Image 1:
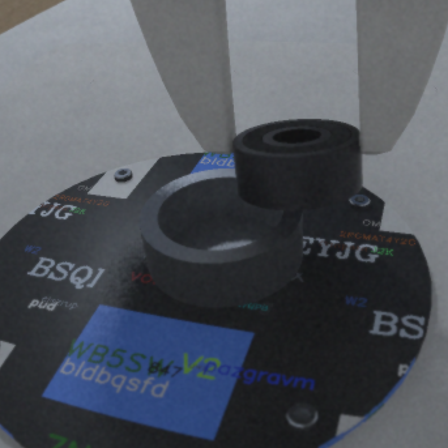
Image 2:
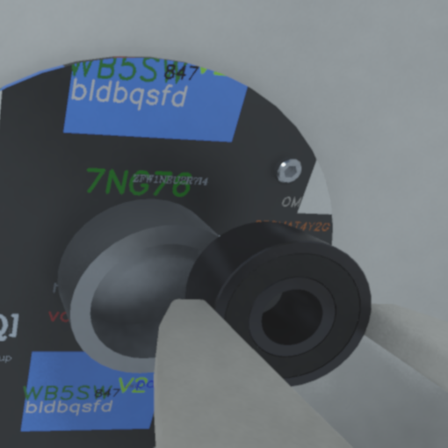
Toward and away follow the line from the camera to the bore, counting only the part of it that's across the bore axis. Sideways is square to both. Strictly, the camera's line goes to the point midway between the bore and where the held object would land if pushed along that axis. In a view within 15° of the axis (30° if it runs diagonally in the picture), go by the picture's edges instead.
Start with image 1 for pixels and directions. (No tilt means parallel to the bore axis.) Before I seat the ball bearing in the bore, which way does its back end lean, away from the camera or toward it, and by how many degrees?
Away from the camera, by 11.0 degrees.

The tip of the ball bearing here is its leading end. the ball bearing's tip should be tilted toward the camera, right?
no

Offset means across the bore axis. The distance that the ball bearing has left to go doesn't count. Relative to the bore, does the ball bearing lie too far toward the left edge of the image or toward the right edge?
It lies too far toward the right edge.

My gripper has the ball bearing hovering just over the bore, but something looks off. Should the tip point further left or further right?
Further left.

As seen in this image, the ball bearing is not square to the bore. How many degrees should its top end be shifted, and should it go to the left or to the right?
1.9 degrees, to the right

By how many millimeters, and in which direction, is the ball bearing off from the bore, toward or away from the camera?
1.8 mm away from the camera

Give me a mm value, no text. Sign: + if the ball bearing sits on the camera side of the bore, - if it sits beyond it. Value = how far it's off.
-1.8

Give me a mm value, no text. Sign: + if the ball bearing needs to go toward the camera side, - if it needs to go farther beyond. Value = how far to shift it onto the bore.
1.8
